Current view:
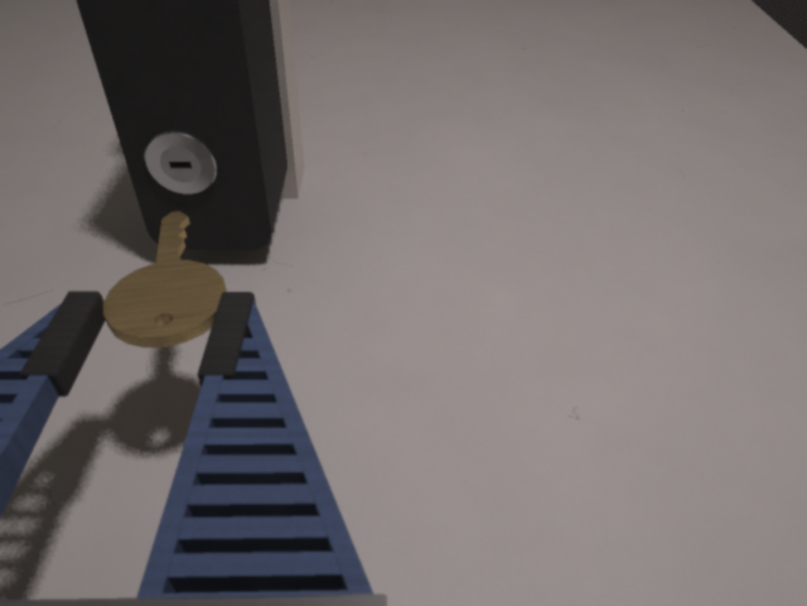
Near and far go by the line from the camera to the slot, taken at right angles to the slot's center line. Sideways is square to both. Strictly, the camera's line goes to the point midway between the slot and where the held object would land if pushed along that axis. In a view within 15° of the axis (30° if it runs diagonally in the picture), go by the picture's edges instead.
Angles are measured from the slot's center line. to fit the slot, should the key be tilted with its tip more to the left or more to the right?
right
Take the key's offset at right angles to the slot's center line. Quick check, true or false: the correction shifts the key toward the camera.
False
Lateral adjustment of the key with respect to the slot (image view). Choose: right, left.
Left
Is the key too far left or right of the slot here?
right
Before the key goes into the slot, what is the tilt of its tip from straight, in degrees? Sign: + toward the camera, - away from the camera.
-6°
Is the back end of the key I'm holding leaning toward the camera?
Yes.
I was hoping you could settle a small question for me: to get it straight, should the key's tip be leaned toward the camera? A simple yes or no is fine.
Yes
